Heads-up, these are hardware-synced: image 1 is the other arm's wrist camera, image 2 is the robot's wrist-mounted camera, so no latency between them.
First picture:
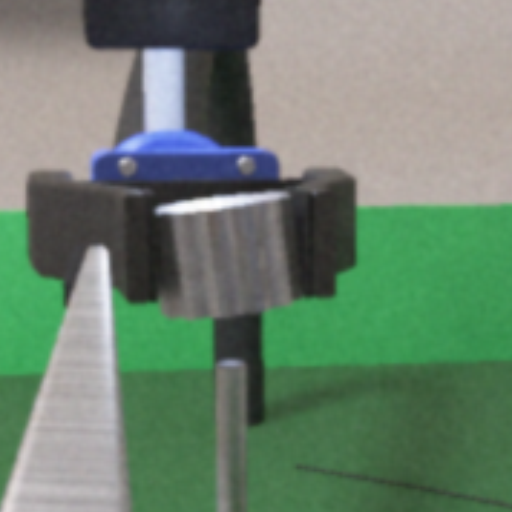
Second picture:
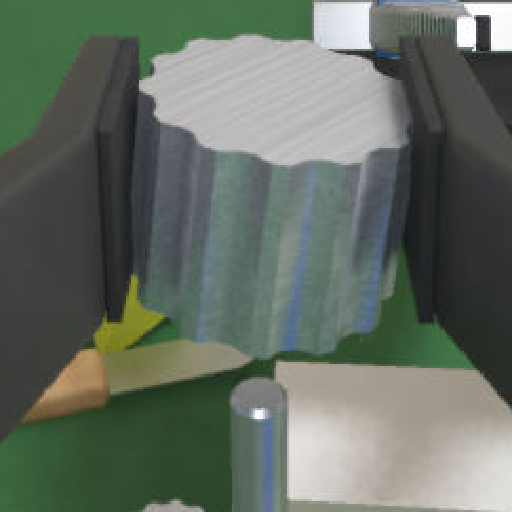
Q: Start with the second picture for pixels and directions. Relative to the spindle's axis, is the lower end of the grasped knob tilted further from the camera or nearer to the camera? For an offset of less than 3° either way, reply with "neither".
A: neither
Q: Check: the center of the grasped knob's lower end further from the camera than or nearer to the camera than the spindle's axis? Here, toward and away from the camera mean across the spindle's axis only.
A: Further
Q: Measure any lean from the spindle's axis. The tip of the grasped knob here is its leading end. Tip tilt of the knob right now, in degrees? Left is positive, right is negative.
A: +7°
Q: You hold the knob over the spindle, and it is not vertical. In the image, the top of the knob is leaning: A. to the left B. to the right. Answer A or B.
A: B
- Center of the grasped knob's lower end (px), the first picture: [232, 304]
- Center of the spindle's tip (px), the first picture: [230, 363]
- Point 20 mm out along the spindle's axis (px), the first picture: [229, 273]
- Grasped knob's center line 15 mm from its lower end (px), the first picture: [223, 235]
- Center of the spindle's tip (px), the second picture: [259, 393]
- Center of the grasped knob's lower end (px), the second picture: [258, 267]
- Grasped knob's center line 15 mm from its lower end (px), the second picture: [273, 151]
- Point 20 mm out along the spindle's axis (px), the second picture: [257, 240]
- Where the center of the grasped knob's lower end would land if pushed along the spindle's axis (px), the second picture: [259, 368]
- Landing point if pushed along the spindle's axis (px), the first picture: [233, 367]
